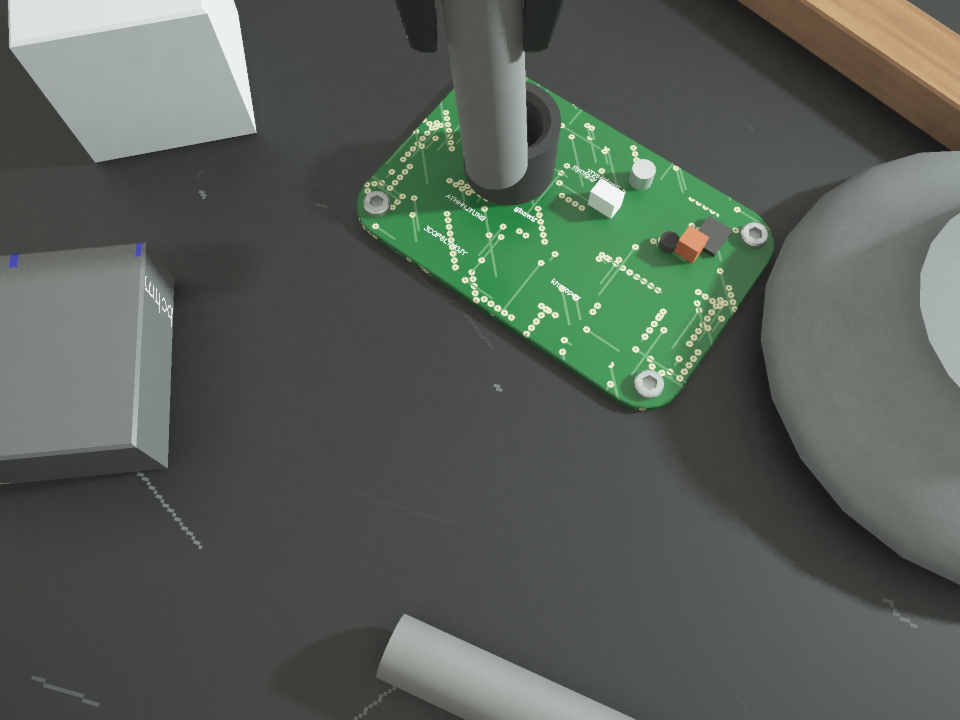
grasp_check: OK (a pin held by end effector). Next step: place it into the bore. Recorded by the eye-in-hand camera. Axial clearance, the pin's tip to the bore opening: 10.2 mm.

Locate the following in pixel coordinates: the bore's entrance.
[511, 119]
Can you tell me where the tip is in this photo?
[496, 163]
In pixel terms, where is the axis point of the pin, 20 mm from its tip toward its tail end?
[489, 85]
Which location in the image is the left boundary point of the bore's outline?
[479, 118]
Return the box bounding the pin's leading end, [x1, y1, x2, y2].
[465, 137, 527, 189]
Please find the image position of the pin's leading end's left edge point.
[465, 163]
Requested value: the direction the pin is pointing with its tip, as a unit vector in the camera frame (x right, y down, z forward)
[0.07, 0.37, 0.93]
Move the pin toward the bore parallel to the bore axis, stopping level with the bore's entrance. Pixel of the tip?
[495, 195]
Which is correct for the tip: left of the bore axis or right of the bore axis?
Left
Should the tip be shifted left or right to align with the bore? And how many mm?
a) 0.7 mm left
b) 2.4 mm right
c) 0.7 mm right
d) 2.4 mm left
b
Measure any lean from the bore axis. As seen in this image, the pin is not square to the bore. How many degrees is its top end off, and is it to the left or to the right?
4 degrees, to the left
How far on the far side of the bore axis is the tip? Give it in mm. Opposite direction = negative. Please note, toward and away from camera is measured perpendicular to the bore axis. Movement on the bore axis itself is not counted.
-16.9
